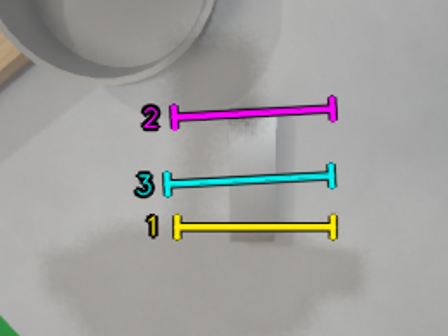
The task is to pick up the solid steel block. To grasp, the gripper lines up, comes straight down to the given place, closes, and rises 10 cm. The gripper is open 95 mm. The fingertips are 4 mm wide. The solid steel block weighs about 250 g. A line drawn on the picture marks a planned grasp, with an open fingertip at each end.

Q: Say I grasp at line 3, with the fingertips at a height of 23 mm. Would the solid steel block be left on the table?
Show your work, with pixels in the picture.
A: Open fingertips: (167, 184) and (331, 175)
Way in: clear.
Between the pads: nothing. They close 9 mm short of it.
Answer: Yes.
